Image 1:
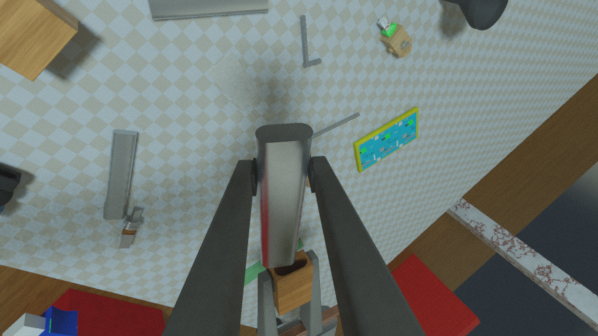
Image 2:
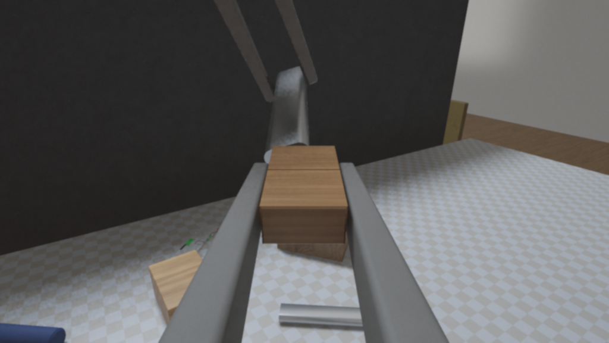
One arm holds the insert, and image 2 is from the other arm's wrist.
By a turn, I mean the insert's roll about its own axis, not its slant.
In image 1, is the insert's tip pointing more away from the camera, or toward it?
away
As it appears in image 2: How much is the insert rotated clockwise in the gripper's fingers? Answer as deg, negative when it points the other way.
6
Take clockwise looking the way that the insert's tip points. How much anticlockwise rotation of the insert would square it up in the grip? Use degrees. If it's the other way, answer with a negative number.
-6
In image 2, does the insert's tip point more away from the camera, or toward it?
toward
